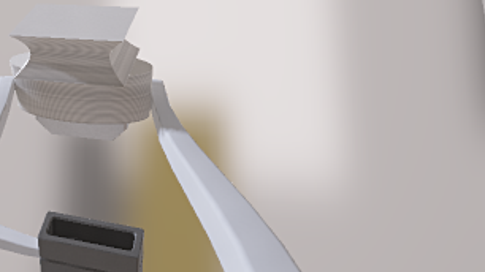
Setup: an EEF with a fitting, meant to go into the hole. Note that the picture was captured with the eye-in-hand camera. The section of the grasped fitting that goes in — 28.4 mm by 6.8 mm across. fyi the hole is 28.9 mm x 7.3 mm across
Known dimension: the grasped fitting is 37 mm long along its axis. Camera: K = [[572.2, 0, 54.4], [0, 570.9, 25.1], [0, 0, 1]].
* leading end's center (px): (83,133)
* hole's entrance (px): (90,233)
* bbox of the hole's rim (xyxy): [46, 216, 135, 250]
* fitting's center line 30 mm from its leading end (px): (77,44)
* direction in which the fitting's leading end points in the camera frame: [0.08, 0.92, 0.38]
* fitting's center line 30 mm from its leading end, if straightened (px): (81,49)
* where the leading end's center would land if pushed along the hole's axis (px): (86,224)

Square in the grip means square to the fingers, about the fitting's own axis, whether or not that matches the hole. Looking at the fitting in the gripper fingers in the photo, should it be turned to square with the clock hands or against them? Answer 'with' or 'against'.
against

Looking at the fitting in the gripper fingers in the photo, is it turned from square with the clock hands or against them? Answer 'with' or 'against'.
with

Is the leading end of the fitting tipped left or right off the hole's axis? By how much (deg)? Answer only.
right, 2 degrees

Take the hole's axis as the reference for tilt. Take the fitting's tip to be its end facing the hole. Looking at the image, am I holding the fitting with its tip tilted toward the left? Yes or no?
No

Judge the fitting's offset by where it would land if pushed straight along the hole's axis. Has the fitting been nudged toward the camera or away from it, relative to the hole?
Away from it

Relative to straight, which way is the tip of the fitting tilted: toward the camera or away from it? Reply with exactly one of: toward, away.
toward

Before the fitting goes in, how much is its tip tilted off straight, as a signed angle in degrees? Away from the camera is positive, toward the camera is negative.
-7°

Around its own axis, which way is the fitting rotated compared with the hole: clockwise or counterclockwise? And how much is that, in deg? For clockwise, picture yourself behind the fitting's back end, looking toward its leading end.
clockwise, 1 degree

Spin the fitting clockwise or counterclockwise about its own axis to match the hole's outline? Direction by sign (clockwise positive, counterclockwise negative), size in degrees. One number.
-1
